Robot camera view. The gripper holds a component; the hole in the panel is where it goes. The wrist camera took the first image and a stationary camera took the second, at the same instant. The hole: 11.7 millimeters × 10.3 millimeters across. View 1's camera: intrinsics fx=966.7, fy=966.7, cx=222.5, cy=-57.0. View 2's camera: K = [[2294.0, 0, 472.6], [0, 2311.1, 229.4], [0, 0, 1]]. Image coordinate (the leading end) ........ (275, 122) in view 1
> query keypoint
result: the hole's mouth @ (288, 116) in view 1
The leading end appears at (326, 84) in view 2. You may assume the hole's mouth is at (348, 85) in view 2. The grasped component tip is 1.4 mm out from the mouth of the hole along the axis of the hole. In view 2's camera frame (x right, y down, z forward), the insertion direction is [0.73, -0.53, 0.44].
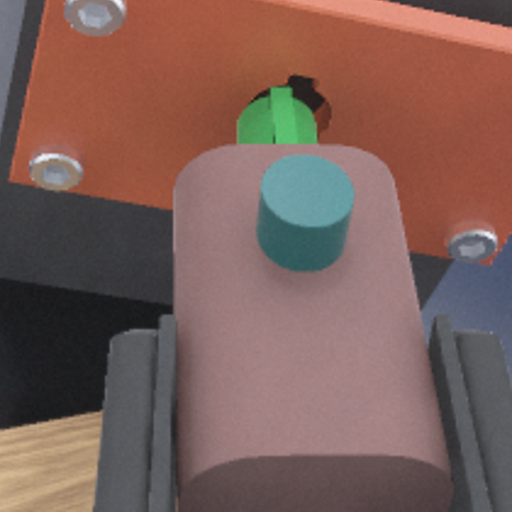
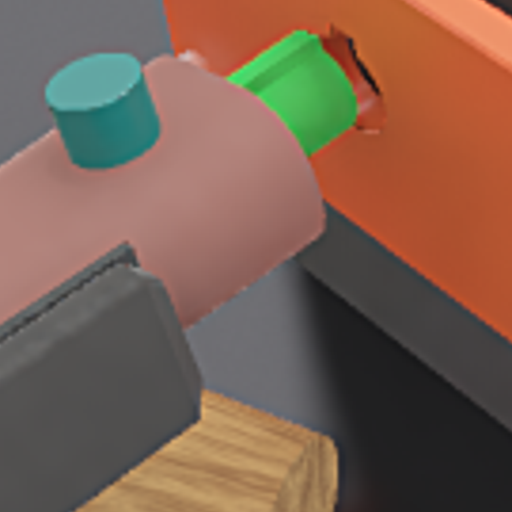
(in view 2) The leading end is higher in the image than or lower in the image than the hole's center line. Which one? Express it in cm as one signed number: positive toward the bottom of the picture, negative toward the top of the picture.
-0.1
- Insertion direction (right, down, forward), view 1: [0.00, -0.58, 0.82]
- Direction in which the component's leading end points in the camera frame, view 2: [0.71, -0.54, 0.46]
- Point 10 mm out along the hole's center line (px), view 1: (293, 181)
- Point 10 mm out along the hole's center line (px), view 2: (267, 140)
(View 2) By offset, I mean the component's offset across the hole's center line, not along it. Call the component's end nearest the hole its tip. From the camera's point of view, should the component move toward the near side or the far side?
Toward the near side.
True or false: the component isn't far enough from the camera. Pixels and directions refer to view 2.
False
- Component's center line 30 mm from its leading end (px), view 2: (76, 259)
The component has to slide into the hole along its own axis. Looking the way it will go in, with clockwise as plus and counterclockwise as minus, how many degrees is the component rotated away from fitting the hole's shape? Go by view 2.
-12°
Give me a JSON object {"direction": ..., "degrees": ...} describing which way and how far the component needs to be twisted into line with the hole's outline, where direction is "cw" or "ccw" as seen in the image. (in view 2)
{"direction": "cw", "degrees": 12}
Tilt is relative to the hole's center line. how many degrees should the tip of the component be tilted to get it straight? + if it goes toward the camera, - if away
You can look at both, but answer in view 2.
+2°
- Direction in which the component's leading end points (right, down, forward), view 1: [-0.03, -0.58, 0.82]
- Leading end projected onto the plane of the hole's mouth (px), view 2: (337, 76)
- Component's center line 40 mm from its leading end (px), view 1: (311, 464)
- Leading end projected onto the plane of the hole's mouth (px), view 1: (275, 113)
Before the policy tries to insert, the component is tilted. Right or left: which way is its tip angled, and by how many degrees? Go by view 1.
Left, 2 degrees
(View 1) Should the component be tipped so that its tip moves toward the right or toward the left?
Its tip should move toward the right.
